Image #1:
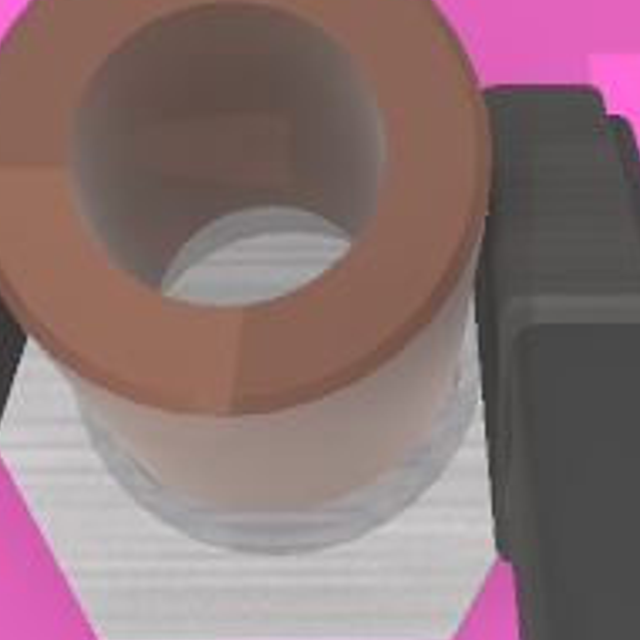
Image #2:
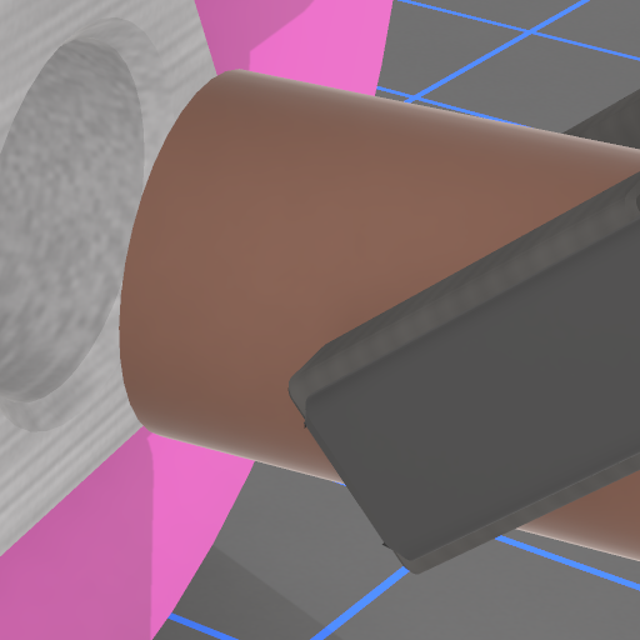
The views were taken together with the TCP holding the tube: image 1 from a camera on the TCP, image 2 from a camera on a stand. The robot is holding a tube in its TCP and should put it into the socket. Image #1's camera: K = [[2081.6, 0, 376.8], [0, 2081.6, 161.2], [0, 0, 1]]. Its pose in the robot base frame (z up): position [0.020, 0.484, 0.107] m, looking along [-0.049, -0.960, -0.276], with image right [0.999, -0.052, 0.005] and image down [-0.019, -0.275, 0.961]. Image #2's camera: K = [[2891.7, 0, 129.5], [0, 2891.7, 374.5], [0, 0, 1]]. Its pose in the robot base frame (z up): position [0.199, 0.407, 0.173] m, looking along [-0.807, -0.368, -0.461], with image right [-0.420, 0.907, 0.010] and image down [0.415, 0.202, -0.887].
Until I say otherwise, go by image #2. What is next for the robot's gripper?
It's lined up and straight, so push it straight in.
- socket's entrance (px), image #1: (278, 345)
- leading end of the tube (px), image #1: (270, 317)
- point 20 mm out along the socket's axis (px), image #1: (264, 293)
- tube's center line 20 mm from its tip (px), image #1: (254, 258)
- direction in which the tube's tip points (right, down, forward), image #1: [0.00, 0.28, 0.96]
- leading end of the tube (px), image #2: (206, 254)
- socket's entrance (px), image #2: (80, 226)
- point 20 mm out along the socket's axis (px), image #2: (301, 276)
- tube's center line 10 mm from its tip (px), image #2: (319, 280)
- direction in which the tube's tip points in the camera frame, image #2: [-0.89, -0.22, 0.41]
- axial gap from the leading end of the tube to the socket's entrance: 11.6 mm
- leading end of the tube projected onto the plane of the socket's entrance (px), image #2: (80, 225)
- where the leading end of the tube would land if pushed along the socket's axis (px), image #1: (277, 345)
